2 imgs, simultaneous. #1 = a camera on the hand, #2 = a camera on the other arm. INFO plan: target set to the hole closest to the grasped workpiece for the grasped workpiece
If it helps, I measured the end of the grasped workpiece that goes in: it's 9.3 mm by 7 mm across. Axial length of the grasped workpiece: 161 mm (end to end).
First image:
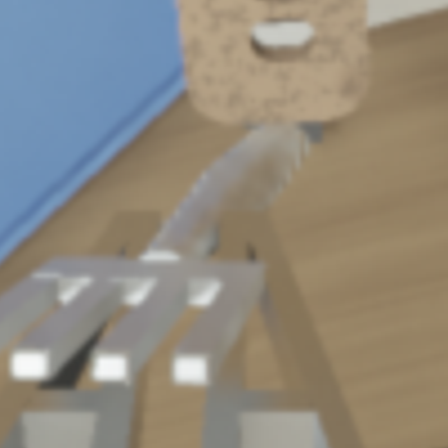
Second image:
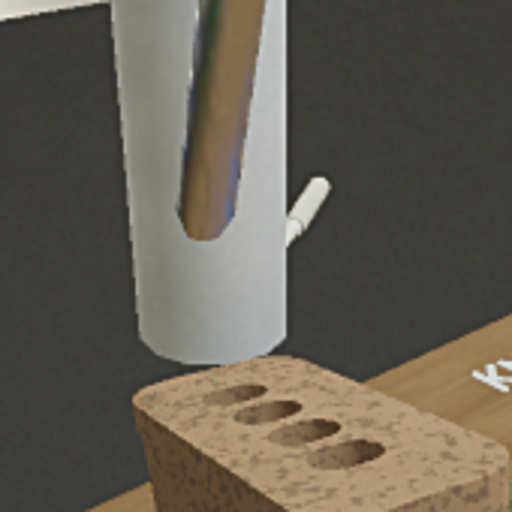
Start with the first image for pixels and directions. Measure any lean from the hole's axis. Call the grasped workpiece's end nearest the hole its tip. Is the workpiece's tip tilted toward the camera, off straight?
No.

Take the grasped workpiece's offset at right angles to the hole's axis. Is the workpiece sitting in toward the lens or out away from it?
out

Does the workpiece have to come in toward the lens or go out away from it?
in

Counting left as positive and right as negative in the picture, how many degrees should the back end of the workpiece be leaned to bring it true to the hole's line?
-5°

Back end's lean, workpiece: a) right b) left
b

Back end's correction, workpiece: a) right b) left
a
